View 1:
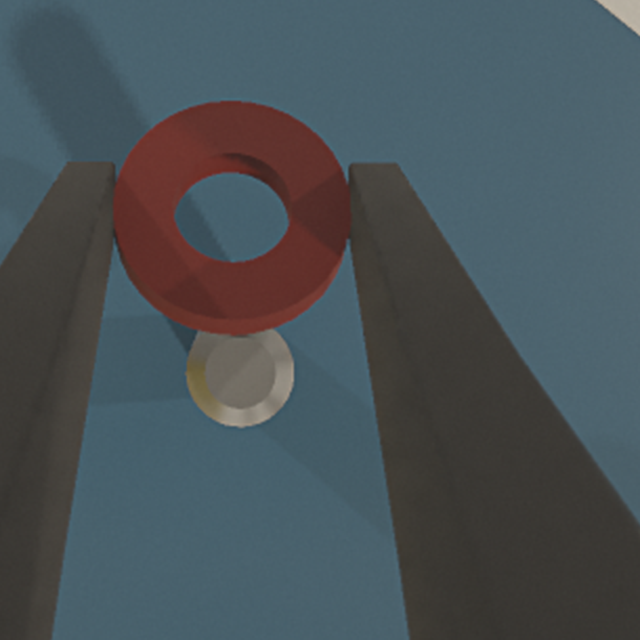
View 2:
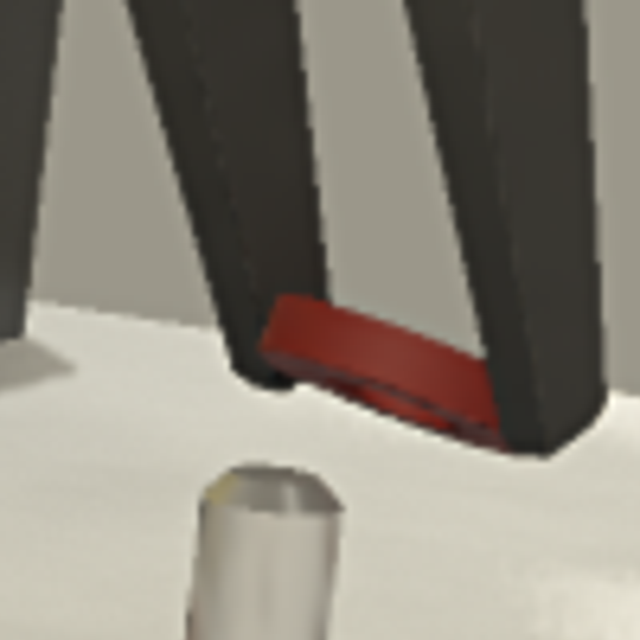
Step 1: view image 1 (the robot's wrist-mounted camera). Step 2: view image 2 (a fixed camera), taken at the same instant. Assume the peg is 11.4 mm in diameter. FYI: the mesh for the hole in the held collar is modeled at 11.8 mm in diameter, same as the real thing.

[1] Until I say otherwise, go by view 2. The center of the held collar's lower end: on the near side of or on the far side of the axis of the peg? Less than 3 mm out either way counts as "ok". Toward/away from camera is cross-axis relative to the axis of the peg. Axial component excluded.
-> far side
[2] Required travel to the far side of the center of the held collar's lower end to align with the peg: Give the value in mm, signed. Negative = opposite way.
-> -12.5
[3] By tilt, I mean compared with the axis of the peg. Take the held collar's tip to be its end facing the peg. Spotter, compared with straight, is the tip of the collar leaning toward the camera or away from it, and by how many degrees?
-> Toward the camera, 16°
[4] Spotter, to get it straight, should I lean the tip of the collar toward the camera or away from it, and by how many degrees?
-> Away from the camera, 16°
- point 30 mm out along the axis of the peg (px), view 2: (319, 98)
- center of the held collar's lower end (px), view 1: (230, 225)
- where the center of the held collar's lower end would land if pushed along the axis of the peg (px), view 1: (230, 226)
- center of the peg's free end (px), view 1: (240, 373)
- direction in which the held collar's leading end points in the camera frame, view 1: [-0.02, 0.44, 0.90]
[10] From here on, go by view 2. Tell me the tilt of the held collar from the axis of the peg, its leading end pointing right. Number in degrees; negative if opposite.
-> -14
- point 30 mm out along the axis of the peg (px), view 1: (245, 393)
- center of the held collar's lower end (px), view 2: (394, 405)
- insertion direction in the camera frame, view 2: [-0.12, 0.99, 0.01]
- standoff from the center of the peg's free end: 4.3 mm
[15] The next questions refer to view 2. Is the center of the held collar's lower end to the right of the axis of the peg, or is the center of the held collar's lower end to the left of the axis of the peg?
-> right
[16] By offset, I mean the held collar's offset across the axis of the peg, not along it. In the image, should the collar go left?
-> Yes
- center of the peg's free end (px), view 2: (275, 474)
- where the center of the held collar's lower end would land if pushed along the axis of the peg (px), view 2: (388, 458)
